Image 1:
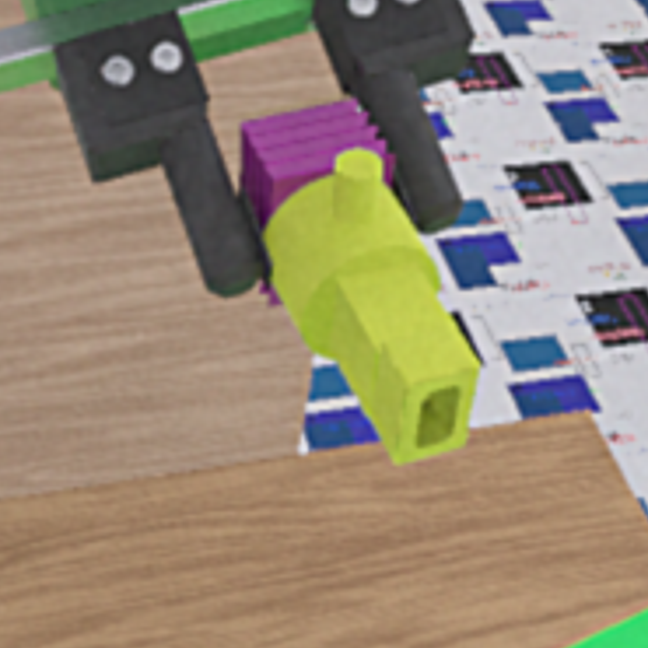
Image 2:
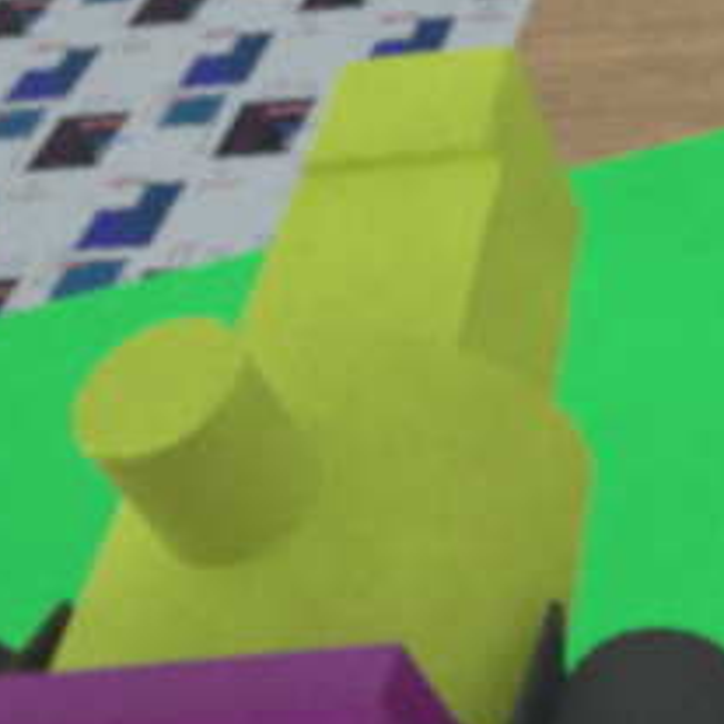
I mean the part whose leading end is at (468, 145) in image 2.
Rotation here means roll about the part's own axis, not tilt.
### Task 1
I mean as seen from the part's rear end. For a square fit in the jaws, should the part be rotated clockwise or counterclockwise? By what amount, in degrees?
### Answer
7° clockwise

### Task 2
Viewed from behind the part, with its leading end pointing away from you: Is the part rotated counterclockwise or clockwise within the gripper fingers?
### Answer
counterclockwise
